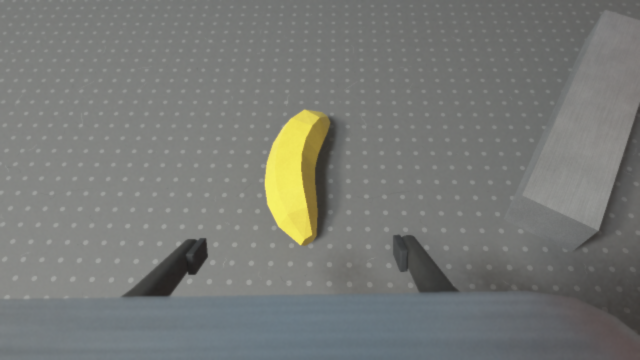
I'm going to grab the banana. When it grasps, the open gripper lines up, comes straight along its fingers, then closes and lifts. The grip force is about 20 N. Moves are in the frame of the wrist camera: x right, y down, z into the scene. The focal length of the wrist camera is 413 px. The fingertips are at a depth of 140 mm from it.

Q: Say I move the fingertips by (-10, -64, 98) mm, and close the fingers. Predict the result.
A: The fingers miss it, and close on air.

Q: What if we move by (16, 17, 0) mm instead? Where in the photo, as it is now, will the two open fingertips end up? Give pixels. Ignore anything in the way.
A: (254, 298) and (439, 295)

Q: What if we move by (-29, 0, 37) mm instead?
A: (164, 233) and (309, 230)

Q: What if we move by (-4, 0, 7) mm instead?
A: (202, 244) and (379, 241)

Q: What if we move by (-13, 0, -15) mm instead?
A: (151, 253) and (358, 250)

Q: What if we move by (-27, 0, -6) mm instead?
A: (119, 250) and (311, 246)

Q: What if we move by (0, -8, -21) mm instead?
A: (187, 230) and (405, 226)

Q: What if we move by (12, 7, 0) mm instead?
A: (243, 268) and (428, 265)
